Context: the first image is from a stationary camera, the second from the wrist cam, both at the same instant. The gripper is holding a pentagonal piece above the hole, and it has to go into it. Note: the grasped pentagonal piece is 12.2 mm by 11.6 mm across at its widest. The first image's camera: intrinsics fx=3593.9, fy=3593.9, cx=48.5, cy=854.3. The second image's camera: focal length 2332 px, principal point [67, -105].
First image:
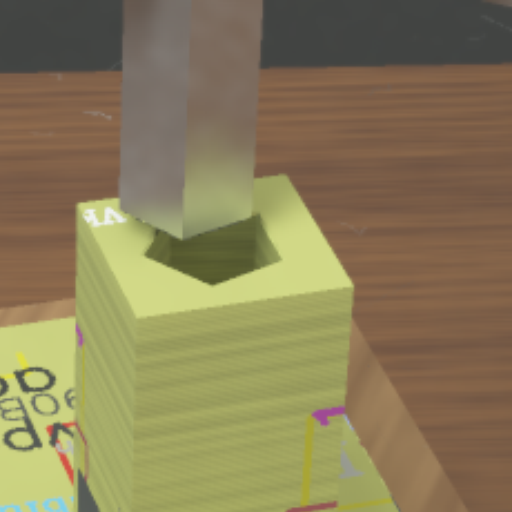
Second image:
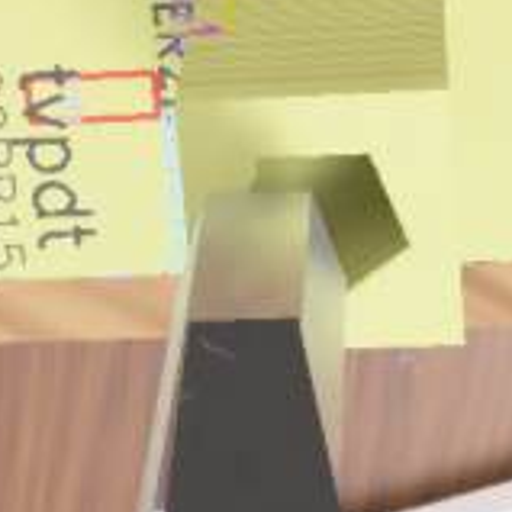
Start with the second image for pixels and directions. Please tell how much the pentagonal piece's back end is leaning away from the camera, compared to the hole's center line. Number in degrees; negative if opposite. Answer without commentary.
0
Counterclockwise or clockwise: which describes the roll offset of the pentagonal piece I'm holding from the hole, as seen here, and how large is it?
Clockwise, 2°.
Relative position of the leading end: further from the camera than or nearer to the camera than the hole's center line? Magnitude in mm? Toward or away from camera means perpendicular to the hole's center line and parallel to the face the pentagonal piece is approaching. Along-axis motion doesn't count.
Further, 2 mm
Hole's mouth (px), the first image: [213, 244]
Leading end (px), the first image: [186, 209]
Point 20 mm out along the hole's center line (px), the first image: [222, 50]
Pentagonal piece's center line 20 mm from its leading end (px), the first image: [193, 15]
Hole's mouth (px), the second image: [320, 224]
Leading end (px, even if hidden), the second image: [262, 251]
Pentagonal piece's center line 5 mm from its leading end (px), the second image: [258, 284]
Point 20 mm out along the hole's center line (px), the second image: [311, 363]
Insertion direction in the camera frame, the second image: [0.13, -0.32, 0.94]
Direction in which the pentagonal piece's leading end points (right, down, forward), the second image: [0.13, -0.32, 0.94]
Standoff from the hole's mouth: 1 mm
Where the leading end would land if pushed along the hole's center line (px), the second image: [263, 243]
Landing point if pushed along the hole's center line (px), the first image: [185, 221]
